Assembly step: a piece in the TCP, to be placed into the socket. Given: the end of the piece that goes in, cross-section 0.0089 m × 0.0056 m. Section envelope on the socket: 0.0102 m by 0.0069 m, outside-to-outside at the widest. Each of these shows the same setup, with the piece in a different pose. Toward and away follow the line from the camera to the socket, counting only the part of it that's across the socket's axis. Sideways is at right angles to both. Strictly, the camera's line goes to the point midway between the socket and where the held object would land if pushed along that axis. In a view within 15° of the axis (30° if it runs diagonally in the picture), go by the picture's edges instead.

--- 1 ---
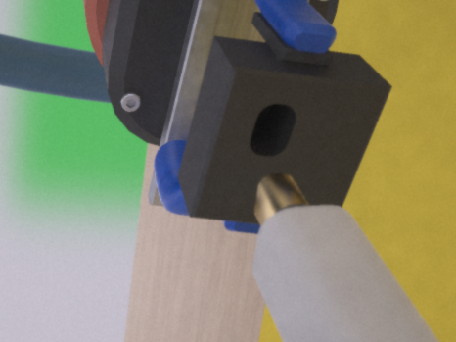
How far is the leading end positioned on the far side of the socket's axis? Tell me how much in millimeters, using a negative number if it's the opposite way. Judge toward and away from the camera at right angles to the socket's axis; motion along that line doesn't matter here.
0.8
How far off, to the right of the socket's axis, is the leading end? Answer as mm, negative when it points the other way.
-4.9
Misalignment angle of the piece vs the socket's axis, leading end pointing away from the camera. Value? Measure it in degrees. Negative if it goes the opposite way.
-3.4

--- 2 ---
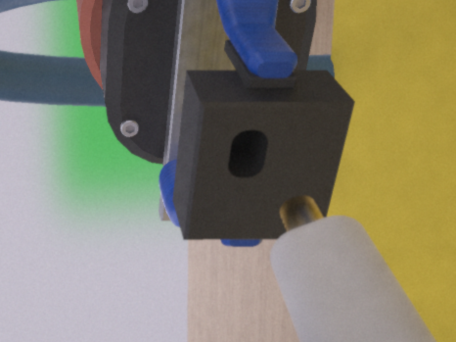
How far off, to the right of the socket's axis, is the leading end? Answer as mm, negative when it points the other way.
3.0
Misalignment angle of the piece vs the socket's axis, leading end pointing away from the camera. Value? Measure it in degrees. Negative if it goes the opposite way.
5.4

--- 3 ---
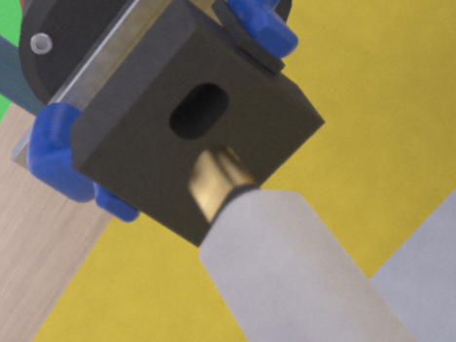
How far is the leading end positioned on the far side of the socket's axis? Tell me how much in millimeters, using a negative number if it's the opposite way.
4.6
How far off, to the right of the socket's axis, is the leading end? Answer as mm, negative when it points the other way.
-1.8
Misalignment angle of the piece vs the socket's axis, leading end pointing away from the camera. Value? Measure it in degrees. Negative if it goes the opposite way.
-18.8

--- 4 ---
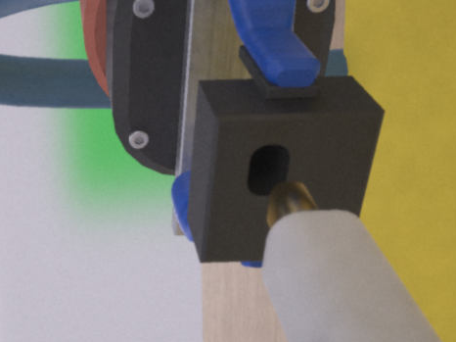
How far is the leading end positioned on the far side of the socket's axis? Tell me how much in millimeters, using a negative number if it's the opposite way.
0.0
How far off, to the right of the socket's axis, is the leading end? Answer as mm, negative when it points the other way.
0.0
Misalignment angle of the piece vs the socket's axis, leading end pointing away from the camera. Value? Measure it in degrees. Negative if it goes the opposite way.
0.0

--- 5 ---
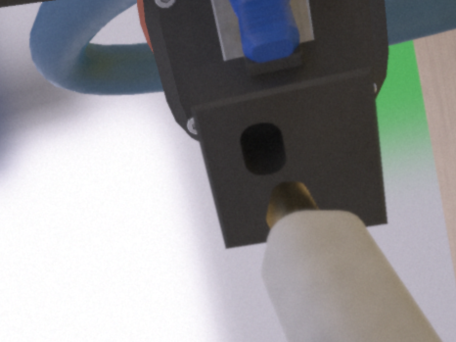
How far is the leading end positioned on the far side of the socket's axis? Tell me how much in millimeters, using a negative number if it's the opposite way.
5.0
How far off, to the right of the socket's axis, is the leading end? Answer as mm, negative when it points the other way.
2.1
